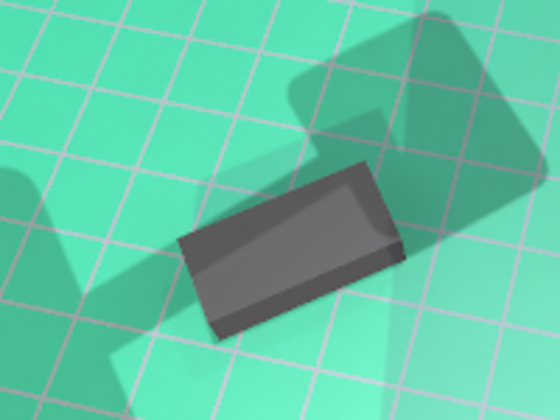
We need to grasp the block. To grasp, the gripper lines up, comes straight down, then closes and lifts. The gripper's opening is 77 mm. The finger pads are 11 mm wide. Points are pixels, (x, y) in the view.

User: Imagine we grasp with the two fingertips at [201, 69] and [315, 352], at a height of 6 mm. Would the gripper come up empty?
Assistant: No
